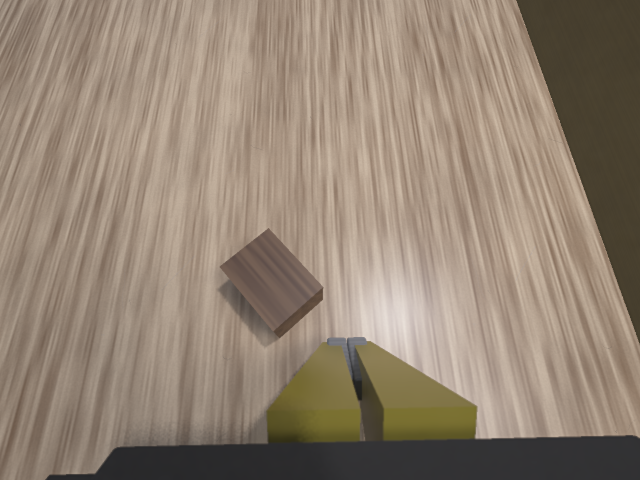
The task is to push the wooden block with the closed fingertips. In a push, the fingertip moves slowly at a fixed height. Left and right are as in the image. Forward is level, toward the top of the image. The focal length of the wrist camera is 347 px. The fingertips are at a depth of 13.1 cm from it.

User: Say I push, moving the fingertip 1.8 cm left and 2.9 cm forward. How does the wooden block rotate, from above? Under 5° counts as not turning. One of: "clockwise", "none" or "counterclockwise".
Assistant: counterclockwise

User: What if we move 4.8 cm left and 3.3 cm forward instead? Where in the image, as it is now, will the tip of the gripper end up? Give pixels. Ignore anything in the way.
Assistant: [228, 263]

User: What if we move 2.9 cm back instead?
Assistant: [348, 433]

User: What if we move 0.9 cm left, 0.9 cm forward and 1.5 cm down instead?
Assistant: [321, 326]
